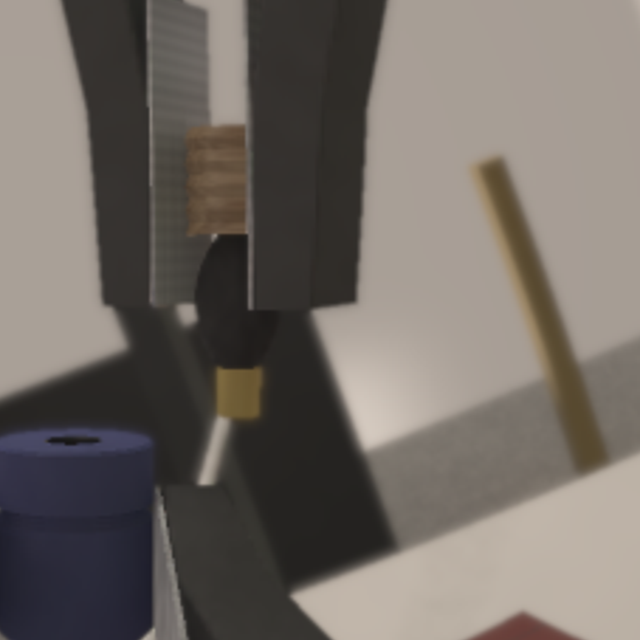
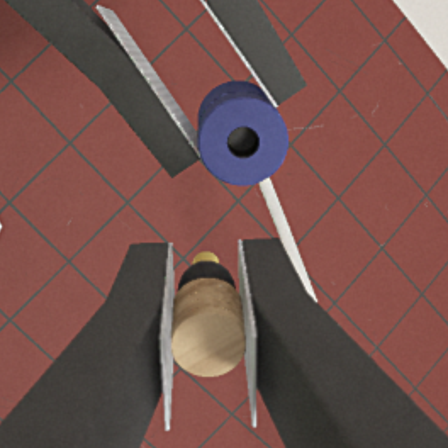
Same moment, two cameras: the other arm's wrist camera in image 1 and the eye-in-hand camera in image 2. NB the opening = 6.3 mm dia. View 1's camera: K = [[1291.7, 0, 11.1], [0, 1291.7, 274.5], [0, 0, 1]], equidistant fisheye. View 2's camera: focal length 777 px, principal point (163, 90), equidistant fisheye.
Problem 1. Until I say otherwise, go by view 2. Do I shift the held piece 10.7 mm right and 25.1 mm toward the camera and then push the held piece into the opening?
Yes. It's already straight, so go ahead.
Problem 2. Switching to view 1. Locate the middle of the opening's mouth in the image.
(73, 440)
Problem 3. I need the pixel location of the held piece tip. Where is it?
(238, 416)
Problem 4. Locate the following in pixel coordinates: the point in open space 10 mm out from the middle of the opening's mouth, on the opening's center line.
(72, 353)
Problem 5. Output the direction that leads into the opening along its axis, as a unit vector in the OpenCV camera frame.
[0.01, 1.00, 0.03]
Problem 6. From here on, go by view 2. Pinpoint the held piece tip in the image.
(205, 263)
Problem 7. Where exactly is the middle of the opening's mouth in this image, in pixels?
(243, 142)
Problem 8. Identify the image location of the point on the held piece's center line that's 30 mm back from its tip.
(207, 327)
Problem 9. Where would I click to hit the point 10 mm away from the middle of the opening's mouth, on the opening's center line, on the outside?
(246, 154)
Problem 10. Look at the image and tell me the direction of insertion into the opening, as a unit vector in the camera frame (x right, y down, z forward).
[0.04, -0.17, 0.98]
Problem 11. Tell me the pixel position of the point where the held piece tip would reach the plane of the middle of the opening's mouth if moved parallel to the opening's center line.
(205, 262)
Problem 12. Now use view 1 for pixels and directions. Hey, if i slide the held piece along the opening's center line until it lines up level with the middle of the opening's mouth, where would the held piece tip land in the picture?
(238, 417)
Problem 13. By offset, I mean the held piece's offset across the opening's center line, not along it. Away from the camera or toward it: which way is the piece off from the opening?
away
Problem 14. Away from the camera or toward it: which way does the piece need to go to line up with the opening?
toward
